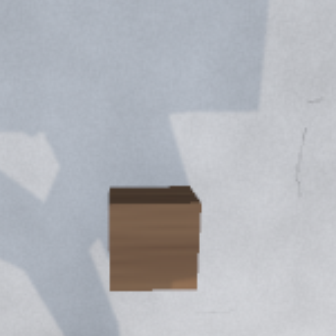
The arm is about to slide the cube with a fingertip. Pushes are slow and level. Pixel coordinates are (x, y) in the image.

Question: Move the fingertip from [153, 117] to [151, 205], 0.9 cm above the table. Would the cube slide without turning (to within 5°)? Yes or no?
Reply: Yes
